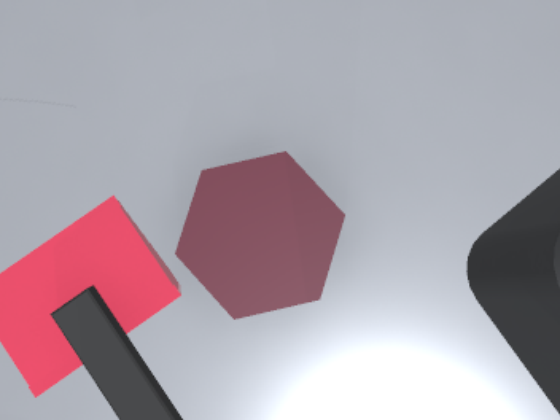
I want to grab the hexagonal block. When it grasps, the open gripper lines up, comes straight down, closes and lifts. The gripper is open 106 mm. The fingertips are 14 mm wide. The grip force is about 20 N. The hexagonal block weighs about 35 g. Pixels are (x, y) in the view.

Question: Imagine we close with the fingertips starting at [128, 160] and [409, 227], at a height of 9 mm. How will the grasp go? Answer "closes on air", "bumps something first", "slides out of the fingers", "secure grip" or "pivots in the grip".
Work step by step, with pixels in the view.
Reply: Way in: clear.
The fingers overlap it by 6 mm from their tips.
Width at the pads: 54 mm
Once gripped, the pads press on it head-on.
Weight: about 35 g
Center of mass: [260, 233], 14 mm horizontally from the middle of where it's gripped
The pads can hold that.
Answer: secure grip
